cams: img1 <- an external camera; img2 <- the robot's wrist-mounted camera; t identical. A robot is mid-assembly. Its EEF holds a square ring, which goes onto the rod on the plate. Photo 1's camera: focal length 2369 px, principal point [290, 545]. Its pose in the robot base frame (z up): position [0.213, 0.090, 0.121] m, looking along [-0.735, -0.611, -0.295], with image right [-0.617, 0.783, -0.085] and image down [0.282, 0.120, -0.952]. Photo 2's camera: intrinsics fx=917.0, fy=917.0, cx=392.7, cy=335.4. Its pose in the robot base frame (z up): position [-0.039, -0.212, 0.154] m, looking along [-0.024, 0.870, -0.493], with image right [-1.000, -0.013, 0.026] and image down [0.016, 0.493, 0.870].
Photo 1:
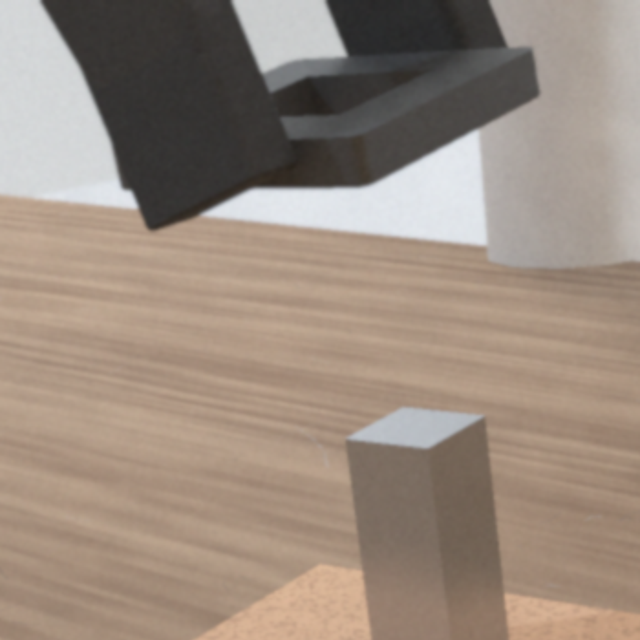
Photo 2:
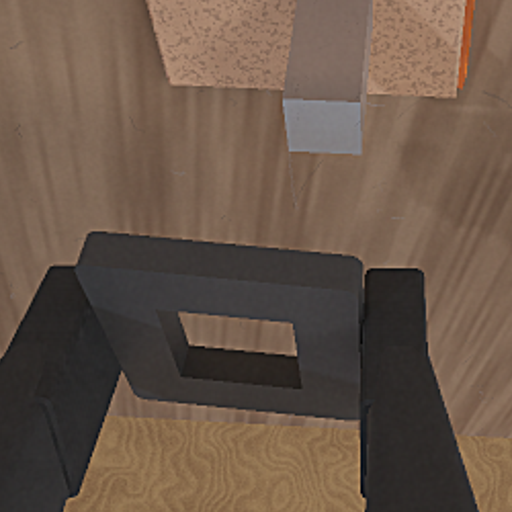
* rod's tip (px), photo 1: [415, 427]
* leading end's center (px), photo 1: [331, 142]
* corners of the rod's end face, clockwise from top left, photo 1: [345, 438], [403, 407], [485, 415], [427, 448]
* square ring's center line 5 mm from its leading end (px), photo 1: [324, 103]
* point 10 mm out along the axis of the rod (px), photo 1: [406, 354]
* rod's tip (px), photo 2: [323, 127]
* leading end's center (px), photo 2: [240, 318]
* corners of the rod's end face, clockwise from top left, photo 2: [282, 98], [360, 102], [361, 154], [288, 151]
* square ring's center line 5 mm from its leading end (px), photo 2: [234, 346]
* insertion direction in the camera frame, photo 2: [0.05, -0.87, 0.49]
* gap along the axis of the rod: 40 mm
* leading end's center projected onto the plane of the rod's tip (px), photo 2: [270, 122]
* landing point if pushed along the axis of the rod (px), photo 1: [370, 449]
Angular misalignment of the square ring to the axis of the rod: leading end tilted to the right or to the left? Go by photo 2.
right
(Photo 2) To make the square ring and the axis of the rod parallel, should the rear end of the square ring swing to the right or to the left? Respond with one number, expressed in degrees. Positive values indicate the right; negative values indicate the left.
4
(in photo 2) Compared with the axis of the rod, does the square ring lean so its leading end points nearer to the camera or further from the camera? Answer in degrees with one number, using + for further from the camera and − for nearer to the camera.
1
